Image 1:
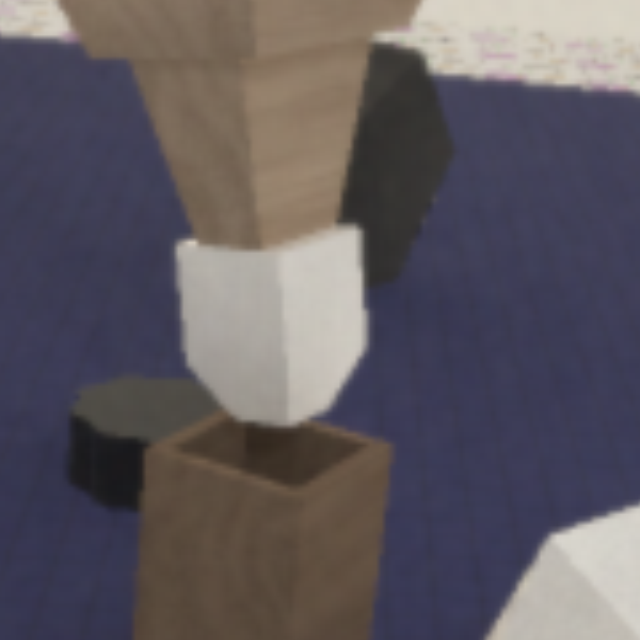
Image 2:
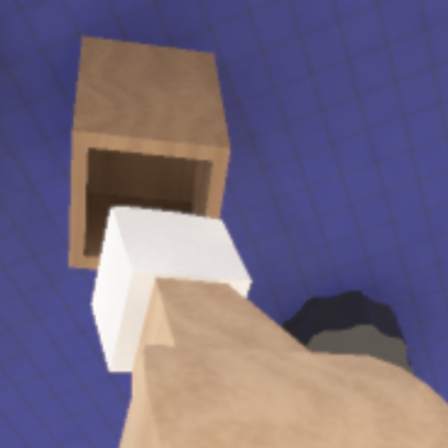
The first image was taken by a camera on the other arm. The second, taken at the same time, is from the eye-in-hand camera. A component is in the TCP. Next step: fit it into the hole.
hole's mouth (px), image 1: (271, 446)
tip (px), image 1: (281, 414)
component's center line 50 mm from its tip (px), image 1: (255, 68)
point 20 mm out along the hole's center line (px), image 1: (283, 315)
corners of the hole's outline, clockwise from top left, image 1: (170, 448), (248, 407), (369, 444), (296, 489)
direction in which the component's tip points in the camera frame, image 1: [0.07, 0.99, 0.15]
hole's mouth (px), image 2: (146, 210)
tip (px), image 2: (145, 234)
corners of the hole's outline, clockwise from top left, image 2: (87, 147), (213, 161), (197, 266), (83, 256)
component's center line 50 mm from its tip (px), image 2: (218, 435)
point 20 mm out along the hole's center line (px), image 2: (147, 275)
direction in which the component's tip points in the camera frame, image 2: [-0.28, -0.69, 0.67]
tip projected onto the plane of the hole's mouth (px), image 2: (145, 220)
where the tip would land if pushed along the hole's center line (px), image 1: (278, 442)
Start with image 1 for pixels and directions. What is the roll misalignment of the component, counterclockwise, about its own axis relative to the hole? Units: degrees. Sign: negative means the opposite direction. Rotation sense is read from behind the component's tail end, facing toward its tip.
-7
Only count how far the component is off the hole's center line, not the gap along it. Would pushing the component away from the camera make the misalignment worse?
Yes
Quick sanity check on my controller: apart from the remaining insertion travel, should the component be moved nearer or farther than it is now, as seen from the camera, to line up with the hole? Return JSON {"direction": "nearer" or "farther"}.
{"direction": "nearer"}
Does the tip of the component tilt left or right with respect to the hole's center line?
right
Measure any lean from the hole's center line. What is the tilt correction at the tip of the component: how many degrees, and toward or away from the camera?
5° away from the camera
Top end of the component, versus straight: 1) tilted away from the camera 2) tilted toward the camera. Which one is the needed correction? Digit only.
2
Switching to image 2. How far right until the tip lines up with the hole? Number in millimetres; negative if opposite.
0.2
